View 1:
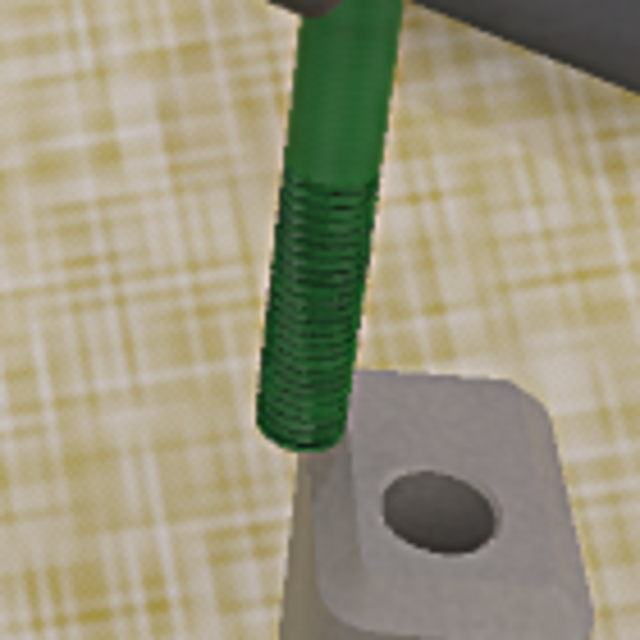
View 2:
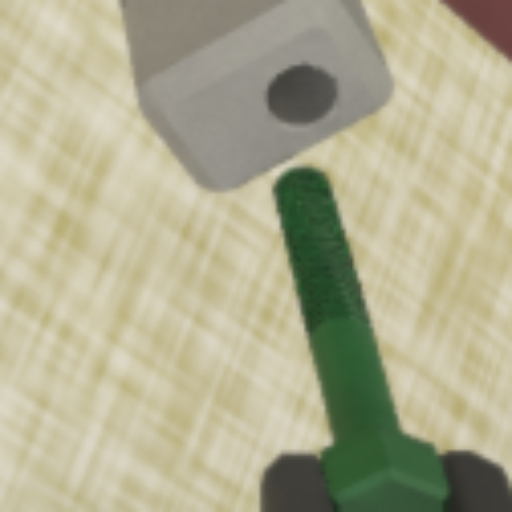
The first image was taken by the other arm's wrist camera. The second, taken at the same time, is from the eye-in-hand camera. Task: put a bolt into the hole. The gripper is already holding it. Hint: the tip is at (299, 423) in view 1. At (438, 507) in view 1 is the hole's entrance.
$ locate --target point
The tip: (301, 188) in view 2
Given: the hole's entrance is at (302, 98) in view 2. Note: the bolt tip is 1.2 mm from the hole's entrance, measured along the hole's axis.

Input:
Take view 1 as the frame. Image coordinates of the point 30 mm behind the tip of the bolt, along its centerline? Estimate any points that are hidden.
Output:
(349, 27)
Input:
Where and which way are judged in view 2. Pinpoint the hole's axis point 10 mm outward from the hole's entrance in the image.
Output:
(323, 164)
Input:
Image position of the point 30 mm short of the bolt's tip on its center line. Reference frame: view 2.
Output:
(363, 423)
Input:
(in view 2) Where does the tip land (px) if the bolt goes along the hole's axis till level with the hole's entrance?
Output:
(299, 180)
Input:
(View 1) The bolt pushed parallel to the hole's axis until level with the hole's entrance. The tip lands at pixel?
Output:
(298, 437)
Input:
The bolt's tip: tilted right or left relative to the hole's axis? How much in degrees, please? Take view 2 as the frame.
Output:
Right, 1°
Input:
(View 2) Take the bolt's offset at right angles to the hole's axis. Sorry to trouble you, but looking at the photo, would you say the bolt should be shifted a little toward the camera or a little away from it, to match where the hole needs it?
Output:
toward
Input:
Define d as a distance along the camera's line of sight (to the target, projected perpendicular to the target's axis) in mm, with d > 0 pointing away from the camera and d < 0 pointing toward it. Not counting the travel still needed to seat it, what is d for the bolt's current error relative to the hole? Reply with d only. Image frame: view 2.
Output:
9.5
